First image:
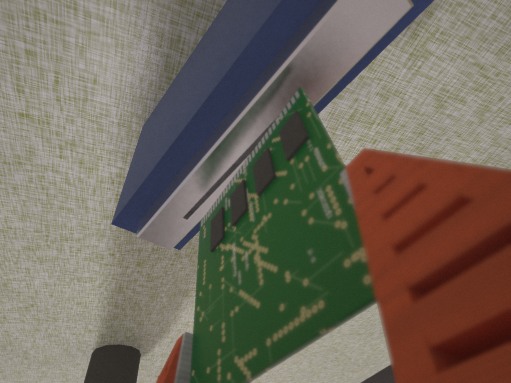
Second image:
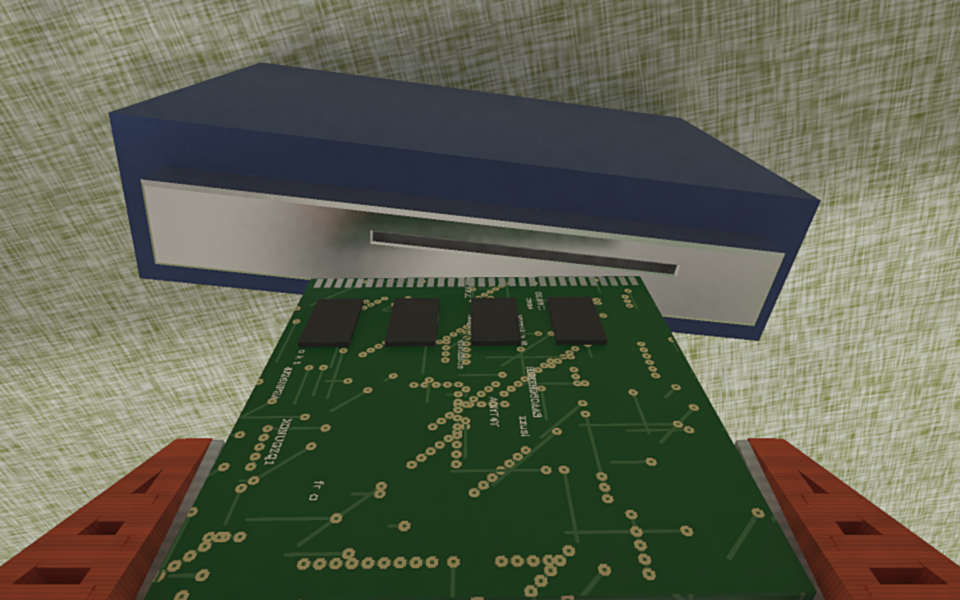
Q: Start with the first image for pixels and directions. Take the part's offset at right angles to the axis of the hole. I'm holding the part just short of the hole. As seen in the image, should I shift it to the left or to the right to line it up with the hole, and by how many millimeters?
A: To the left, 5.5 mm

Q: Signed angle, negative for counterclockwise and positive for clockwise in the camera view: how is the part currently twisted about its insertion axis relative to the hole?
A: -7°

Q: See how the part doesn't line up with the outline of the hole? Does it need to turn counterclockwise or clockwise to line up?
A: clockwise

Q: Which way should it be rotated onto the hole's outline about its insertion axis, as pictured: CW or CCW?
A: CW

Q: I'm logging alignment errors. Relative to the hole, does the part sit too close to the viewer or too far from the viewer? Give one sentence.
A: It sits too close to the viewer.

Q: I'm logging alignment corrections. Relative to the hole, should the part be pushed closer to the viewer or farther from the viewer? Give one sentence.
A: It should be pushed farther from the viewer.

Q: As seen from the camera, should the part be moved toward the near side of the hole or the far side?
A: far
